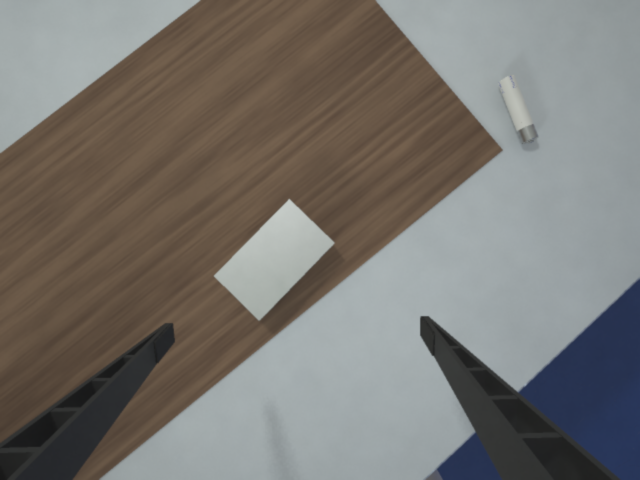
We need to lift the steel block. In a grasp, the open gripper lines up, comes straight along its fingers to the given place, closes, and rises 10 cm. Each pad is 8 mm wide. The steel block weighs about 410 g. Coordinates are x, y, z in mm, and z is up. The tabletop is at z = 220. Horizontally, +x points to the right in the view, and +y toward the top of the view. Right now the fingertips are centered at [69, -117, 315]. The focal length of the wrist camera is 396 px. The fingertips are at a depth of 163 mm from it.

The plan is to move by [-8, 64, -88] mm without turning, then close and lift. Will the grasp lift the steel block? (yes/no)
no

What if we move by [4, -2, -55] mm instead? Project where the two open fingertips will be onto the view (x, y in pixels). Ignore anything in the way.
[218, 319] and [402, 314]
